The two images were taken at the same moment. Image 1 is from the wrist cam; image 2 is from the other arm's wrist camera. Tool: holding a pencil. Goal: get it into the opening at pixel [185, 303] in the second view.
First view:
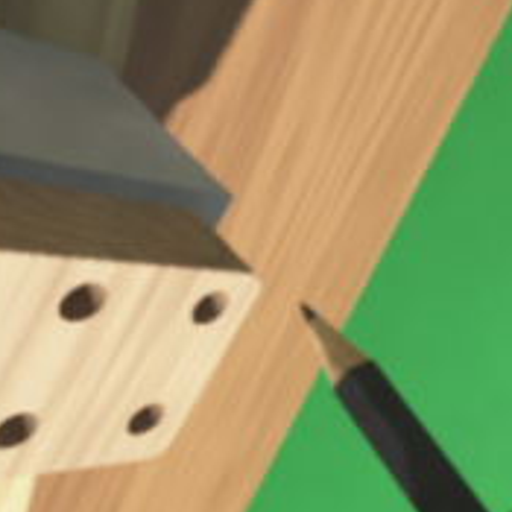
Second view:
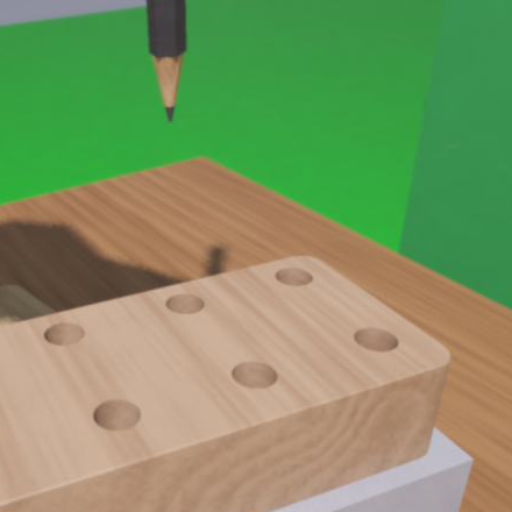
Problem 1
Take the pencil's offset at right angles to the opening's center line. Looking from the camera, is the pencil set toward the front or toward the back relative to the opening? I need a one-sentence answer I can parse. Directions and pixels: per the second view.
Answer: It is set toward the back.
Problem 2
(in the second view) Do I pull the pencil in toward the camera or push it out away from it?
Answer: Pull it in toward the camera, 30.9 mm.
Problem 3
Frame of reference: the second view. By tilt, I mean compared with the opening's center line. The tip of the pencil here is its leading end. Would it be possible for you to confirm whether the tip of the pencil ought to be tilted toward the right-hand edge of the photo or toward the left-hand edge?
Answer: It ought to be tilted toward the left-hand edge.
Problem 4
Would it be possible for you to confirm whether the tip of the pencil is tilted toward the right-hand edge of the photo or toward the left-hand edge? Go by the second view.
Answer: It is tilted toward the right-hand edge.
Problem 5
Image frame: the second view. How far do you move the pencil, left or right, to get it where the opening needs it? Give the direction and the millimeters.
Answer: 4.8 mm right
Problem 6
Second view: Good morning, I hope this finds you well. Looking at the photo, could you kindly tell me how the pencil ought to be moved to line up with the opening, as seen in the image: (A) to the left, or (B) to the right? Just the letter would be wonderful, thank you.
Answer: B
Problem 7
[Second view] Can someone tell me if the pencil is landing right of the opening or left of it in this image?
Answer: It's landing left of it.
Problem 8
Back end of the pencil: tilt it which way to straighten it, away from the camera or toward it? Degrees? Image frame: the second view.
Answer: Away from the camera, 6°
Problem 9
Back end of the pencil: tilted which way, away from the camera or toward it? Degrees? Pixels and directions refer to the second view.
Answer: Toward the camera, 6°
